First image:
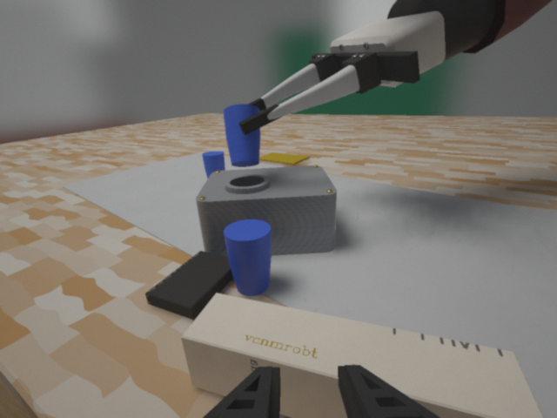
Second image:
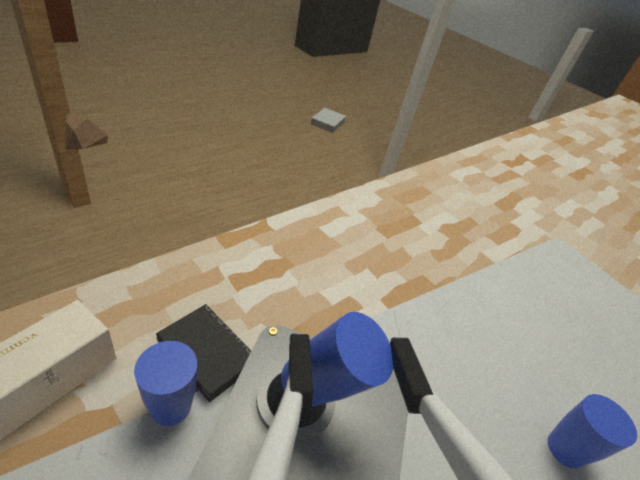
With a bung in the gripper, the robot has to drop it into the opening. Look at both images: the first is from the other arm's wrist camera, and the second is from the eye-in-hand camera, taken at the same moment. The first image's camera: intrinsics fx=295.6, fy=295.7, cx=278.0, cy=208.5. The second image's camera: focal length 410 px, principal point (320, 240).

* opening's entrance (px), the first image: (247, 181)
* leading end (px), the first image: (245, 164)
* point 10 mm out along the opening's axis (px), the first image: (245, 168)
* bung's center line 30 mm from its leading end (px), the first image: (242, 124)
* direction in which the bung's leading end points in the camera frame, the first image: [0.08, 0.99, -0.06]
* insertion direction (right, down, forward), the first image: [0.05, 0.92, 0.39]
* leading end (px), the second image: (302, 381)
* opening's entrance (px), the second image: (297, 396)
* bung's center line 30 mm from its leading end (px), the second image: (348, 356)
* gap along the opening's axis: 13 mm
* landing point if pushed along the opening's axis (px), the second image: (297, 396)
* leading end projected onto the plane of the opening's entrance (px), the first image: (247, 181)
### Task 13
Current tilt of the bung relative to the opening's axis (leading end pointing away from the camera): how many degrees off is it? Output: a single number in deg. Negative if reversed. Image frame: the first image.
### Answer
-27
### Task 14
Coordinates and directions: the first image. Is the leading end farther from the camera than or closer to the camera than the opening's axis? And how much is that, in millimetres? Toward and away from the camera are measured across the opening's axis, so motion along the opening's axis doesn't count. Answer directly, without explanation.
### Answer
0 mm
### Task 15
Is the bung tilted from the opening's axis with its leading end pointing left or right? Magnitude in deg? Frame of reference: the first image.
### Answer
left, 1°
